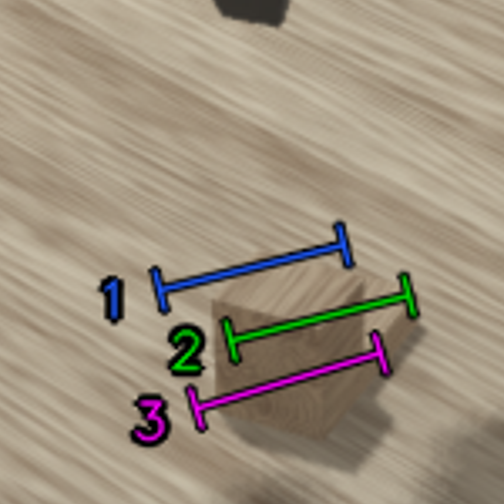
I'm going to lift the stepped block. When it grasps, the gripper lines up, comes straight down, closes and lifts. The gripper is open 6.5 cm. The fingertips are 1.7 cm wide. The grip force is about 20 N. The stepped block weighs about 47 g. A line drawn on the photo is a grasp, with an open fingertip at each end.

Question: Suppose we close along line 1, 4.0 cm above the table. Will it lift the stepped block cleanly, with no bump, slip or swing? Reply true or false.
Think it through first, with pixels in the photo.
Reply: Open fingertips: (159, 290) and (343, 245)
Way in: clear.
The fingers overlap it by 0.5 cm from their tips.
They only catch its edge, so the first finger pushes it aside.
Answer: false
